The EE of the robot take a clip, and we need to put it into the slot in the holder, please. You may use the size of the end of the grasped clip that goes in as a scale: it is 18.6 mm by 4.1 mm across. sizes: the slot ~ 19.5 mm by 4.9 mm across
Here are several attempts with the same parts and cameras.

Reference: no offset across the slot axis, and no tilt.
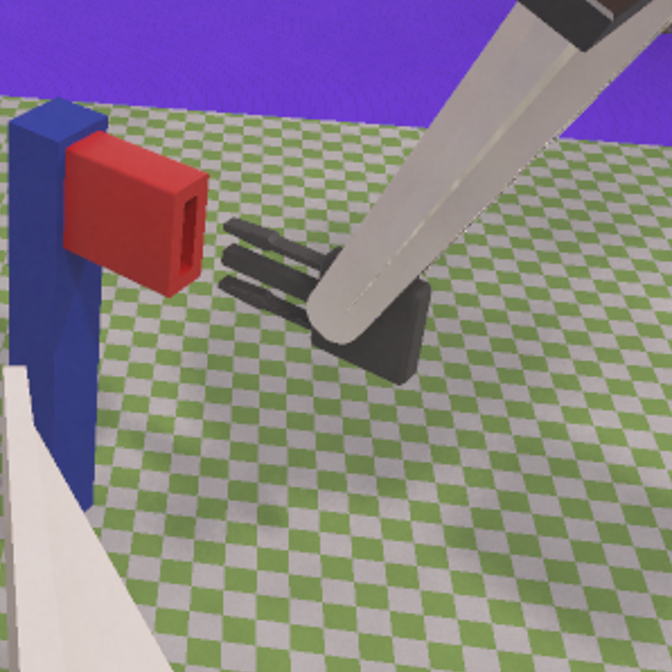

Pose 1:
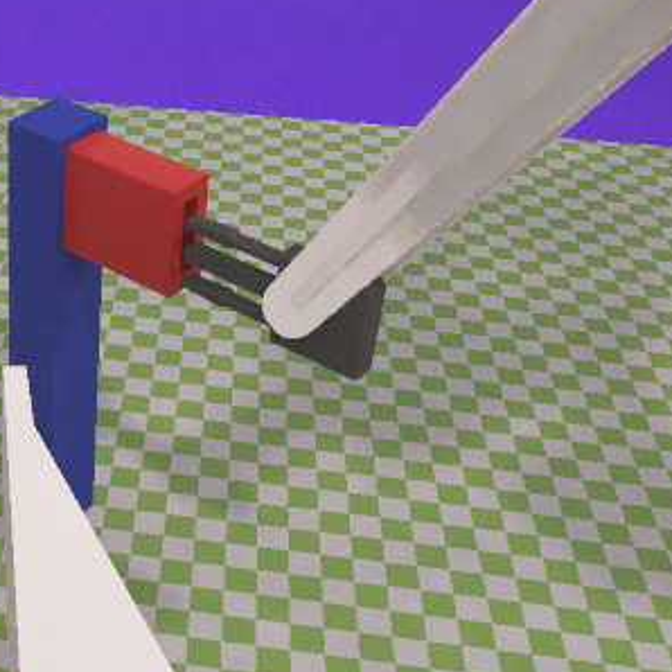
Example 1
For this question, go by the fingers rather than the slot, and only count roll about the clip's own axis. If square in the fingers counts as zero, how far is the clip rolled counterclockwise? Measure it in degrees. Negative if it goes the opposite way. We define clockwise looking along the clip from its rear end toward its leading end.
14
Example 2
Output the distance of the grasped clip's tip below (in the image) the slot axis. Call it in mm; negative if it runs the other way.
2.8
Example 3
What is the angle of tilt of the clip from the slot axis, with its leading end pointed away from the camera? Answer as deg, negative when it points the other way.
0
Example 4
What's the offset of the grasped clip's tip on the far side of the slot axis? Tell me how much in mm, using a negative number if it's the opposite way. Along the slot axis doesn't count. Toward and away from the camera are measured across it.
0.9
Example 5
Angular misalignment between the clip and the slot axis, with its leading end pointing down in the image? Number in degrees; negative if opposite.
0
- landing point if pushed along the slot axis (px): [185, 249]

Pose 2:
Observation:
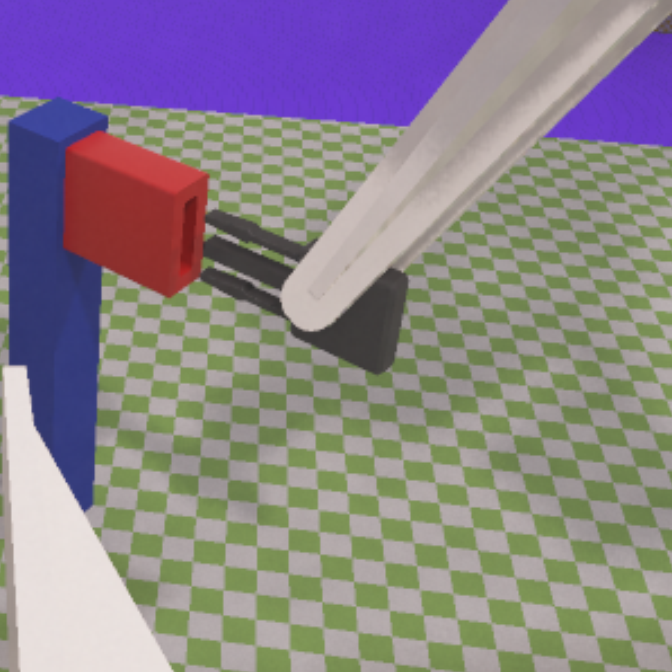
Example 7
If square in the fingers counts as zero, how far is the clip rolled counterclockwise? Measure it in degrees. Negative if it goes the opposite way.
17
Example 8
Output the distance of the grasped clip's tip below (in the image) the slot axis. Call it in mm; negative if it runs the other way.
0.0
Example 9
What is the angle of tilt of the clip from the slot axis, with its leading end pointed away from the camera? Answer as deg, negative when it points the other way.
0
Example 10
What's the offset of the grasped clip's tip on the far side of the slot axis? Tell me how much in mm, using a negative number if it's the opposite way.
0.0
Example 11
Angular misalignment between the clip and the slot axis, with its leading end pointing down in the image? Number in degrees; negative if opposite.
0
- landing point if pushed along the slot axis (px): [188, 236]

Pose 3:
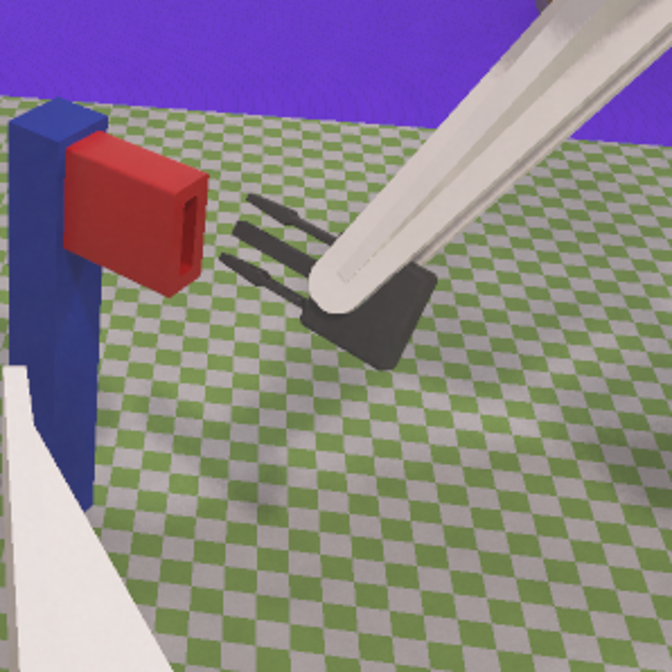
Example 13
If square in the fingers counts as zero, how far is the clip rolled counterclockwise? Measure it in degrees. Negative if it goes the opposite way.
0
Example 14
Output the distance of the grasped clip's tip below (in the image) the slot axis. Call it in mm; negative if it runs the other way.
-6.2
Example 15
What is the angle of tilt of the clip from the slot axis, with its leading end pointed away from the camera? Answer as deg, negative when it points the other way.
2
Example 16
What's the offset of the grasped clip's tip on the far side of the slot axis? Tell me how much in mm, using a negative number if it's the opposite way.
9.2
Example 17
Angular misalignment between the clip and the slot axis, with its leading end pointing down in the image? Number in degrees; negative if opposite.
-6
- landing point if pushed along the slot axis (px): [217, 218]

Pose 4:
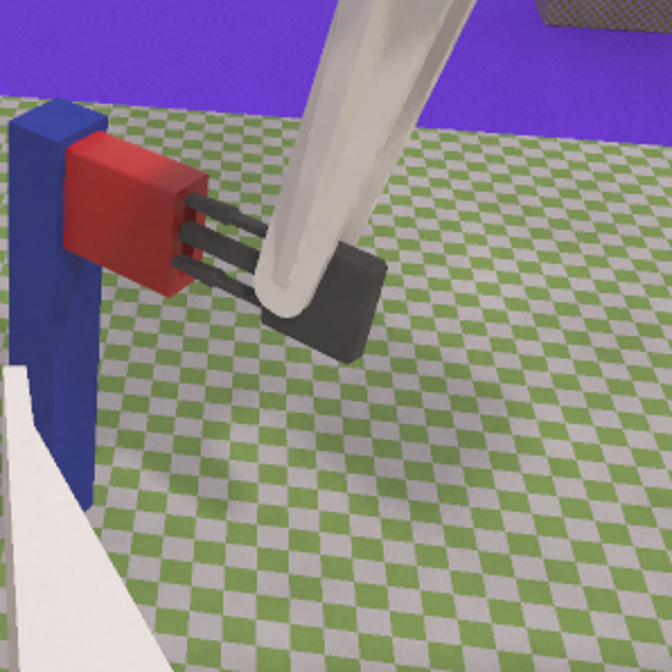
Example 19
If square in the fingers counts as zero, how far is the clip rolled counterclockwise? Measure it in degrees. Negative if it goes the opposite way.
-11
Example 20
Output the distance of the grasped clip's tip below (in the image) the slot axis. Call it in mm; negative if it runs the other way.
-1.0
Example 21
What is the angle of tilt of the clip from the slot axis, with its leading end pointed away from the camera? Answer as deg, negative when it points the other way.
-2
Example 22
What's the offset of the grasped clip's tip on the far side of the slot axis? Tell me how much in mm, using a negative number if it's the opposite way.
-4.4
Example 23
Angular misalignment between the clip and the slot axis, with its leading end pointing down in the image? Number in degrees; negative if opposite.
-1
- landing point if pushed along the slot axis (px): [181, 228]

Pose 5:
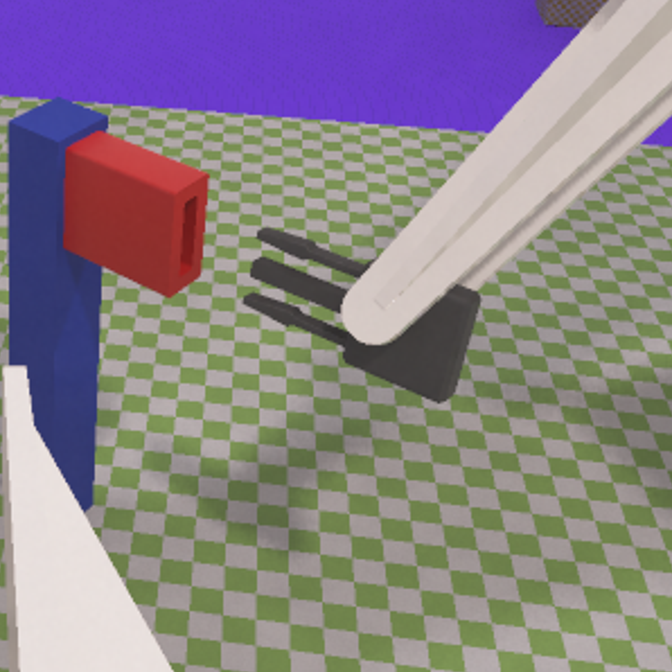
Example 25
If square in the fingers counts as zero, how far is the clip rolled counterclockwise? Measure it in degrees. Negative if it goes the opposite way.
21
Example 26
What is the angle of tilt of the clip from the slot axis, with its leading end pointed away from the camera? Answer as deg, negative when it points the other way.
-2
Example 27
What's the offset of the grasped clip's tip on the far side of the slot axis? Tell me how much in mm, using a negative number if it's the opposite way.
-6.5
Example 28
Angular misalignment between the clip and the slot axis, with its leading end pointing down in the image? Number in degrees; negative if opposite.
1
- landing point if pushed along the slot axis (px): [175, 230]

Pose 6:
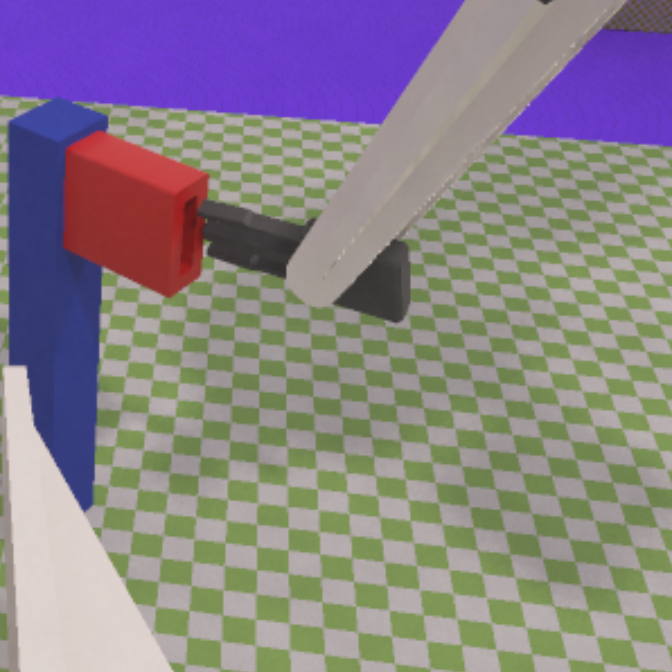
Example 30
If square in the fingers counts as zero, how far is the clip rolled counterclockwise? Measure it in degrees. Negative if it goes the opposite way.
25
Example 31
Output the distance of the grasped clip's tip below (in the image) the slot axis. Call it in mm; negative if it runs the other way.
-3.3
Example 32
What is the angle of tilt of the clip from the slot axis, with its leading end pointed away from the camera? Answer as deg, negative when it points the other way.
-8
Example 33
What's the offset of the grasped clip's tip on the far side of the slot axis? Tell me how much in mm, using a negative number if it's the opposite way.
4.0
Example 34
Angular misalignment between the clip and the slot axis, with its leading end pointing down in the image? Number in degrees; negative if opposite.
7
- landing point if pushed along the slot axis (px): [202, 226]

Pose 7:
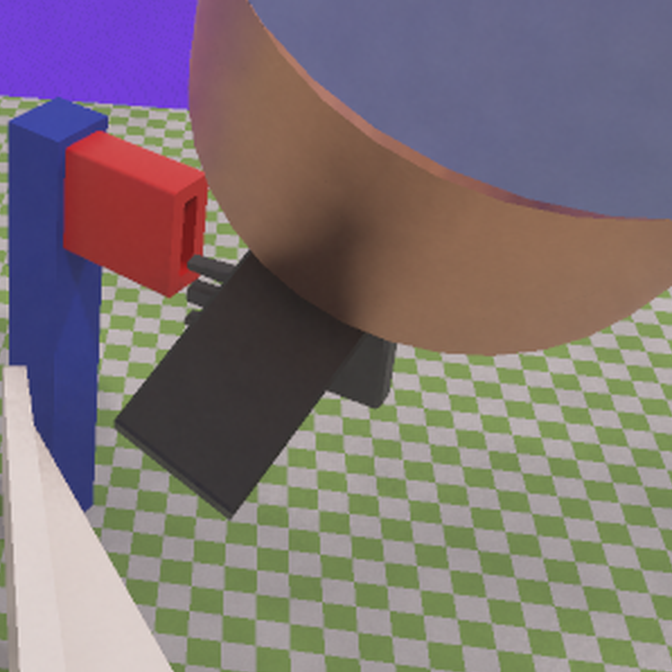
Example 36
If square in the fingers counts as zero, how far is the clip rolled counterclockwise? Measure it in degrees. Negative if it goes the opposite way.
-29
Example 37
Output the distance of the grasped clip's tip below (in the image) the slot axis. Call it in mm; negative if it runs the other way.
10.4
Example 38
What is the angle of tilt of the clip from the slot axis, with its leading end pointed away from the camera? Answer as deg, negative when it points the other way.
-6
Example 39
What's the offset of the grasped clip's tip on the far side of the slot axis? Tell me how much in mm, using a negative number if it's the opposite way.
-1.2
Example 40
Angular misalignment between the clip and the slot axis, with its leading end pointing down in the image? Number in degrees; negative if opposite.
5
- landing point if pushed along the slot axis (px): [166, 278]
